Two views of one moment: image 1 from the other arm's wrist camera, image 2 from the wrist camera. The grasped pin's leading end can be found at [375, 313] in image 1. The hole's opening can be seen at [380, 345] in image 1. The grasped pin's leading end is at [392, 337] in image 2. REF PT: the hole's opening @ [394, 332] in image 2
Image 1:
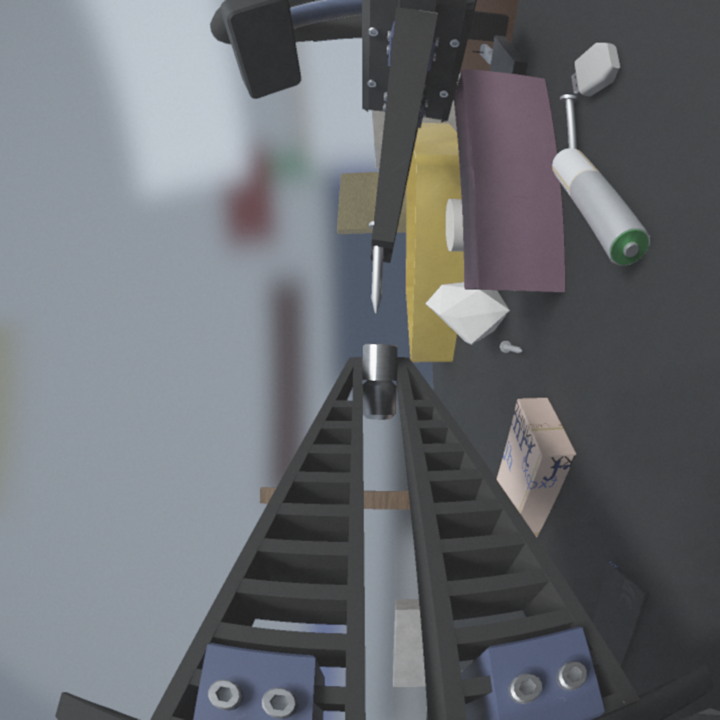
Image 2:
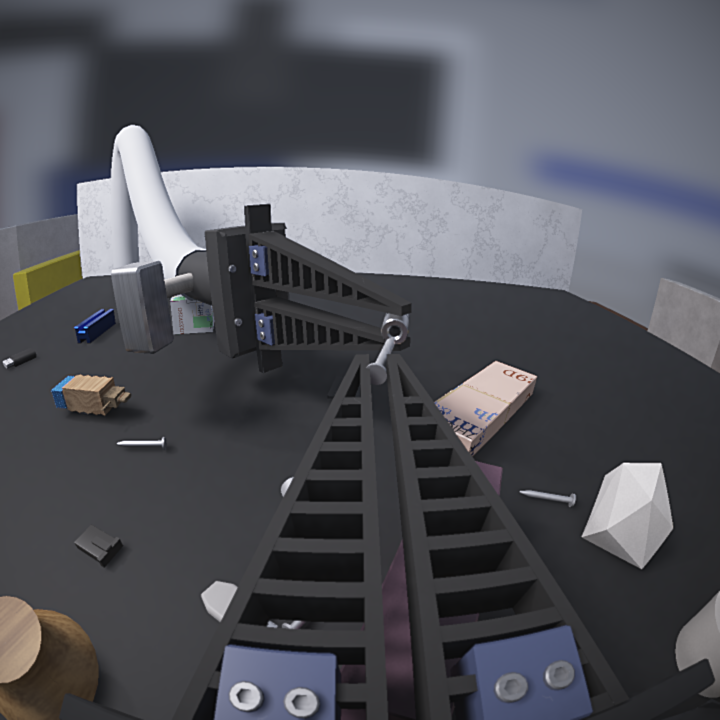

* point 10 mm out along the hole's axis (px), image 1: [381, 315]
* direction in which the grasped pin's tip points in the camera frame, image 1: [-0.05, 1.00, 0.05]
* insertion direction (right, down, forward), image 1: [-0.03, 1.00, -0.05]
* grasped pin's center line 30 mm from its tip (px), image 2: [376, 373]
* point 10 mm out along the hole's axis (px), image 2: [392, 341]
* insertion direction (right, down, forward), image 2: [0.15, -0.42, 0.89]
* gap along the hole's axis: 10.8 mm
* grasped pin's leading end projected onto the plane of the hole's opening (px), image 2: [394, 328]
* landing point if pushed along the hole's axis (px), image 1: [375, 345]
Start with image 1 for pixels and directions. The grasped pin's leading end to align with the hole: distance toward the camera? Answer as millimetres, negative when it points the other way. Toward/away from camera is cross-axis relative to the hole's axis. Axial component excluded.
-0.1
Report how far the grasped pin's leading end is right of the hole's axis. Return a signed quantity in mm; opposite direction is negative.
-1.8
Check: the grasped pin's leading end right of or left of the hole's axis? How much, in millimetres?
left, 1.8 mm
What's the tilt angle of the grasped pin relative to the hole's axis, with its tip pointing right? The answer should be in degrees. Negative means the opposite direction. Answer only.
-1
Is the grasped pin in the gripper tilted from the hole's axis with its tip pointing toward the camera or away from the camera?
away
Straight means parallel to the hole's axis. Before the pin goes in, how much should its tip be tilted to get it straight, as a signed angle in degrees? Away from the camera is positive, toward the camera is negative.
-6°
